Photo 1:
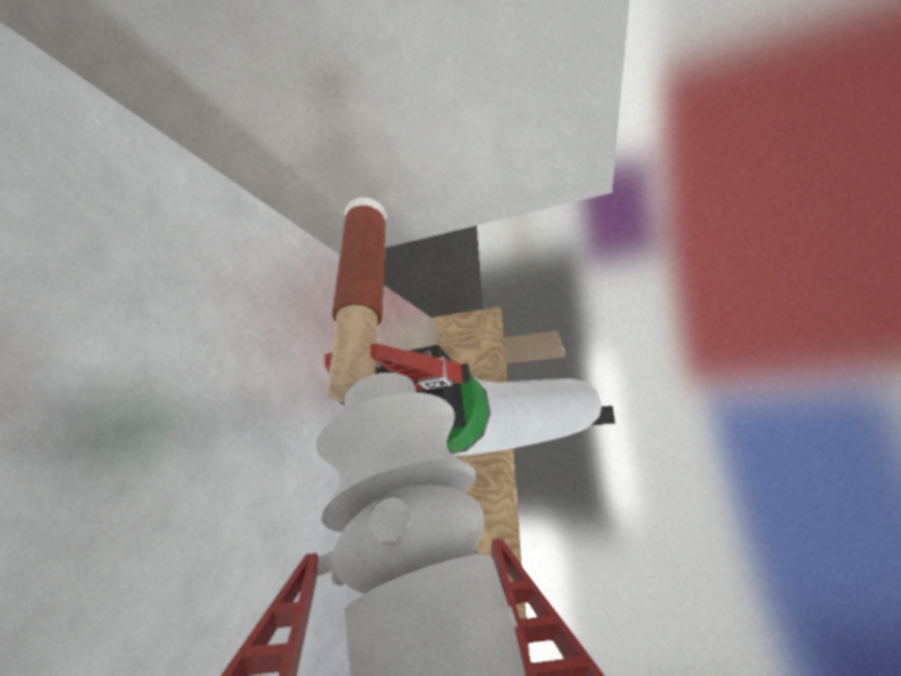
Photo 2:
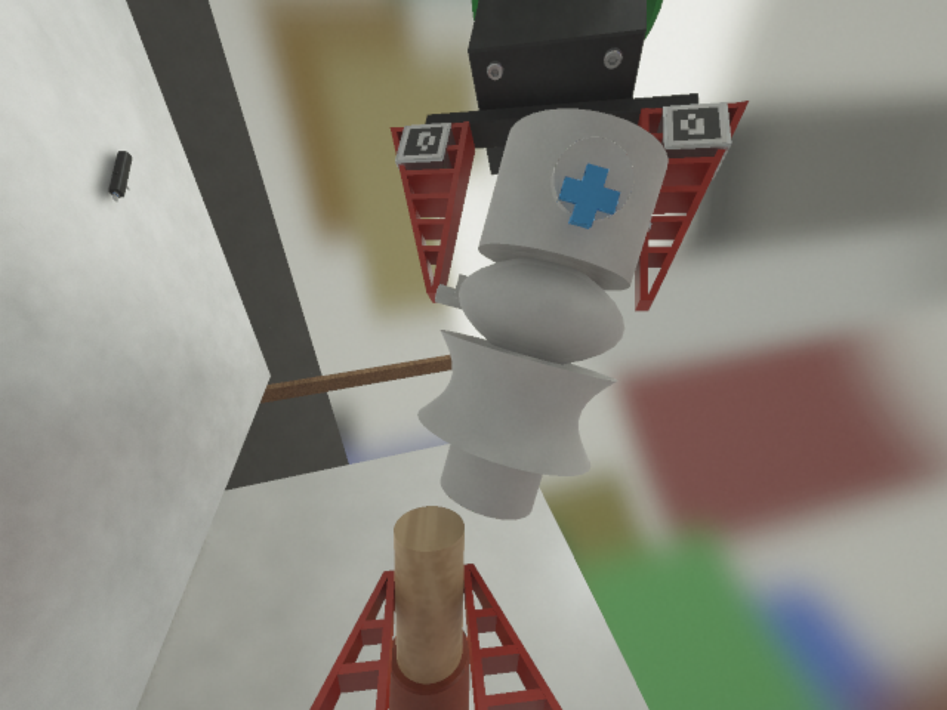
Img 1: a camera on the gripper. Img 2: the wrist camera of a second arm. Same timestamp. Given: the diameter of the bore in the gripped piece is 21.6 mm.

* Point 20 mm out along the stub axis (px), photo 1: (347, 438)
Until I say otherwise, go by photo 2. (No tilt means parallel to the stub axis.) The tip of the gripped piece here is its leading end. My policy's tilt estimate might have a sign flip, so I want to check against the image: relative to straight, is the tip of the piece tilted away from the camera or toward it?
The tip is tilted toward the camera.
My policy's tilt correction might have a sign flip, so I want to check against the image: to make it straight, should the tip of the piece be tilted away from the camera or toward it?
The tip should be tilted away from the camera.
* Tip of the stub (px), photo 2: (429, 526)
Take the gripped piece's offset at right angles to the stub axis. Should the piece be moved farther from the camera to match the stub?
No
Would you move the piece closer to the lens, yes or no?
Yes
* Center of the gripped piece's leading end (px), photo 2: (485, 493)
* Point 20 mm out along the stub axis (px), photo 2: (429, 461)
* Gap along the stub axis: 6.2 mm
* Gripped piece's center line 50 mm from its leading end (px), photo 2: (532, 332)
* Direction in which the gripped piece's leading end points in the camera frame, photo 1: [-0.30, -0.70, 0.65]
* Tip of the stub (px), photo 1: (350, 394)
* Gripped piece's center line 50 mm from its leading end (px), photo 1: (407, 519)
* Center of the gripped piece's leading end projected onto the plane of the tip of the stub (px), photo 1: (380, 381)
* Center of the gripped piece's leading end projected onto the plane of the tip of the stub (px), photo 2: (485, 511)
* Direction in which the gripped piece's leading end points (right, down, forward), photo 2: [-0.27, 0.96, 0.09]
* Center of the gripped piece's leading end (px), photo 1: (380, 395)
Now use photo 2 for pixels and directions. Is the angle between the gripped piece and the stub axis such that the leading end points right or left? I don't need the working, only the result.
Left
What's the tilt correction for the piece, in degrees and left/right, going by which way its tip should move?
14° right
